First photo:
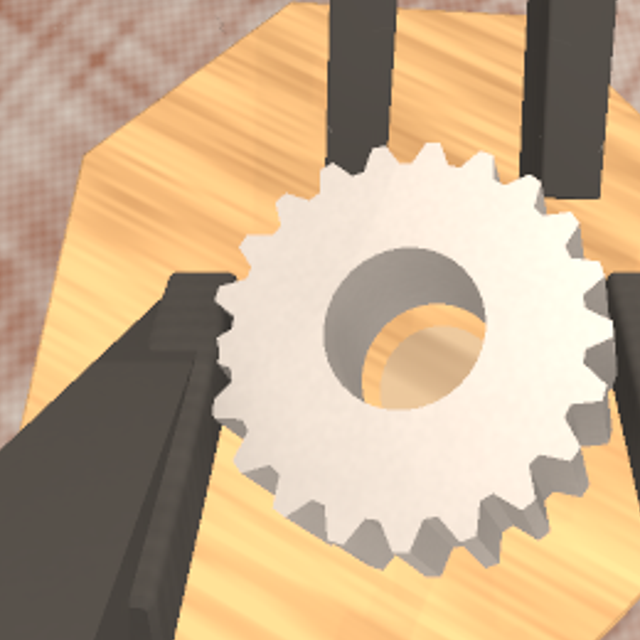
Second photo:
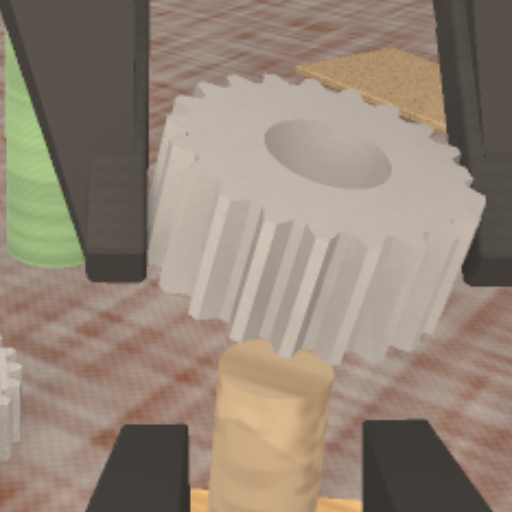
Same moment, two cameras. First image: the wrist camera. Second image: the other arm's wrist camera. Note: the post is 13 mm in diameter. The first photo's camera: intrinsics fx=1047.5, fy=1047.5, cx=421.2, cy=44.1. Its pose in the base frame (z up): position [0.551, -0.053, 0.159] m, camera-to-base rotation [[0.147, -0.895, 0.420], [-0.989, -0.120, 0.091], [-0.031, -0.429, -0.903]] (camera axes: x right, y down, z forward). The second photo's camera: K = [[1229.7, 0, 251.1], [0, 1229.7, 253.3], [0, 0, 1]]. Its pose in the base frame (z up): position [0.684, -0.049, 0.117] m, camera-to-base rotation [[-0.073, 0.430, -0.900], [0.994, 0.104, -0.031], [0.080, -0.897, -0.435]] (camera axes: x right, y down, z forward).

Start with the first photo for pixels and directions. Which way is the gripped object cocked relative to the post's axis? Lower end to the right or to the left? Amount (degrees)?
9° right
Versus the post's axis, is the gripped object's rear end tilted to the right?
no
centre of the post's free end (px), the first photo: (442, 389)
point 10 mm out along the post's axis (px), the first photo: (441, 375)
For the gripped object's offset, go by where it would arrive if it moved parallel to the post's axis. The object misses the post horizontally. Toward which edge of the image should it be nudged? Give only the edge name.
right
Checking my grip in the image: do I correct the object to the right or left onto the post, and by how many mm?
Right, 0.7 mm
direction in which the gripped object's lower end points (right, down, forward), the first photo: [0.18, 0.55, 0.82]
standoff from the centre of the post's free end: 0.0130 m
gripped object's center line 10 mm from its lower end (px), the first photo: (412, 340)
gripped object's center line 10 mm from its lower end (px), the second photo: (317, 185)
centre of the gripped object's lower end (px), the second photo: (293, 263)
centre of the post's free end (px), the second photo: (276, 367)
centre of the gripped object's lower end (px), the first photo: (433, 374)
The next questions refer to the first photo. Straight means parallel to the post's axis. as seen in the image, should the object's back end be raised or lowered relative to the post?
it should be lowered.
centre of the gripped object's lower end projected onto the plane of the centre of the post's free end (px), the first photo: (435, 393)
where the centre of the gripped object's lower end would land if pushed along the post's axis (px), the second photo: (282, 366)
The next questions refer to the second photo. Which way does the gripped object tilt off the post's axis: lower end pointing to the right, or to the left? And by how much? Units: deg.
10° left
